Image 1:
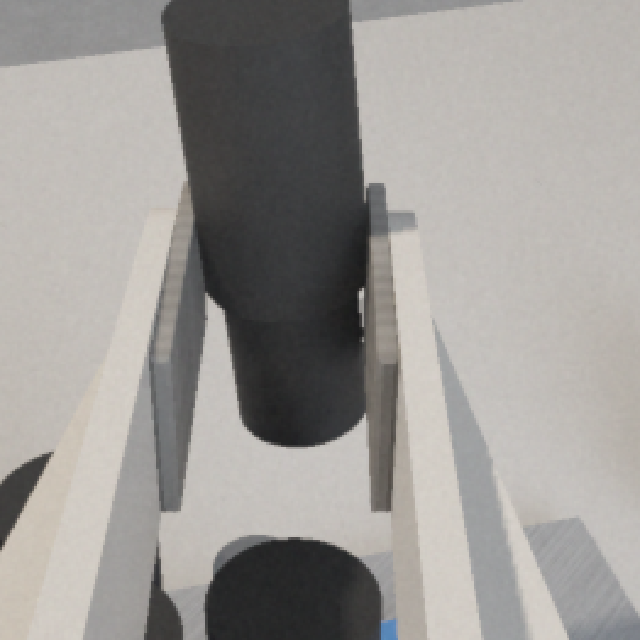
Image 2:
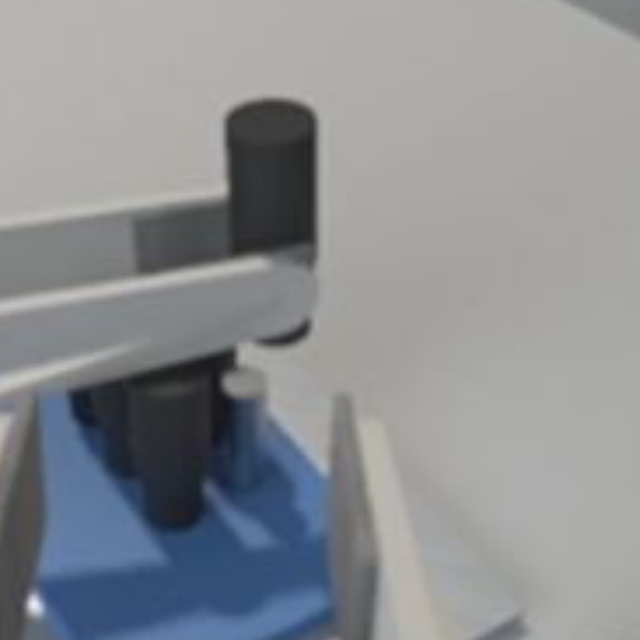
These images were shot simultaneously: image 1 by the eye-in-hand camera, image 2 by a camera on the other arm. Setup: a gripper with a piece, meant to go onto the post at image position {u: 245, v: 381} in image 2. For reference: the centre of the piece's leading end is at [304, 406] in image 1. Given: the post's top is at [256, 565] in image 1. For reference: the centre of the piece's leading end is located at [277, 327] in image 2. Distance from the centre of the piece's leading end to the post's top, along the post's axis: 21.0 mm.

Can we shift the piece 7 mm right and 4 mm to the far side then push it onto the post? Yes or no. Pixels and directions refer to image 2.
No. That move goes the wrong way. Tilt the piece's back end 3° right and 5° to the near side, pivoting on its leading end. Shift the piece 7 mm left and 4 mm to the far side. Then slide it straight on.

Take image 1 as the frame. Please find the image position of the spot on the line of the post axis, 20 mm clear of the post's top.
[253, 441]

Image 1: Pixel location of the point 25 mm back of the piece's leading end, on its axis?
[282, 230]

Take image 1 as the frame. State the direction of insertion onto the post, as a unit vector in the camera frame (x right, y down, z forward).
[-0.03, 0.85, 0.52]

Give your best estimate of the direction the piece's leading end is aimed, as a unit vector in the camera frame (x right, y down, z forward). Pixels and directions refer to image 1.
[0.07, 0.84, 0.54]

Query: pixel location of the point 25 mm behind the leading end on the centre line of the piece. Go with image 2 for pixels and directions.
[274, 233]

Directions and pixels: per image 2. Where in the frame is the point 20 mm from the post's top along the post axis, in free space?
[246, 319]

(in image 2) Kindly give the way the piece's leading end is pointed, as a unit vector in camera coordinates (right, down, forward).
[0.04, 0.73, 0.69]

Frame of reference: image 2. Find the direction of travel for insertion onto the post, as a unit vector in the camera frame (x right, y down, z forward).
[-0.02, 0.67, 0.75]

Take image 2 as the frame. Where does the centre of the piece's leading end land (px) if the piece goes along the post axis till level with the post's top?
[274, 393]

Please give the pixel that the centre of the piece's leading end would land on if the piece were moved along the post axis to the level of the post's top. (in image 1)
[303, 535]

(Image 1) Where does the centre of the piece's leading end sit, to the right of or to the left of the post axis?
Right

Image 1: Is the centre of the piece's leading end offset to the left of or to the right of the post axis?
Right

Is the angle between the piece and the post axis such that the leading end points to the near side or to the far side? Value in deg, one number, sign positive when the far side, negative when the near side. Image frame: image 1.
+1

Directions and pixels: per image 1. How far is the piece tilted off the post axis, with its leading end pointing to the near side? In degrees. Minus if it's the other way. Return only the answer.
-1

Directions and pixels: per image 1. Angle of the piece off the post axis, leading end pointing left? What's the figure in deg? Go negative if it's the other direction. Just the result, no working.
-6

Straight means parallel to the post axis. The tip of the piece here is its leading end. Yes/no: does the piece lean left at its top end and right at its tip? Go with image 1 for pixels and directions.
yes
